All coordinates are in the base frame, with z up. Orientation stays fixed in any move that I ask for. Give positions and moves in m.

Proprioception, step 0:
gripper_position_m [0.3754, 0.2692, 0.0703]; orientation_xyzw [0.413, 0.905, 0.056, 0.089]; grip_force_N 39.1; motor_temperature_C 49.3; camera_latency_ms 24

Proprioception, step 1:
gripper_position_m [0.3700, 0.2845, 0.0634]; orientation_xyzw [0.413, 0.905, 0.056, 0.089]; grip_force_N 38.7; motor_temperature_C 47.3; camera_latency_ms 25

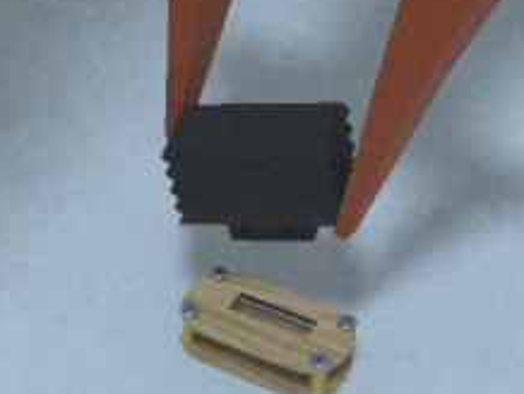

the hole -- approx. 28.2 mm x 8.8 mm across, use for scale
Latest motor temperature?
47.3 C
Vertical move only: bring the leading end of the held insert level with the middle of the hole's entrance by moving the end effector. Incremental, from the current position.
[0.0000, 0.0000, -0.0316]
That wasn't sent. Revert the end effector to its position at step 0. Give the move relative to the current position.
[0.0054, -0.0153, 0.0069]
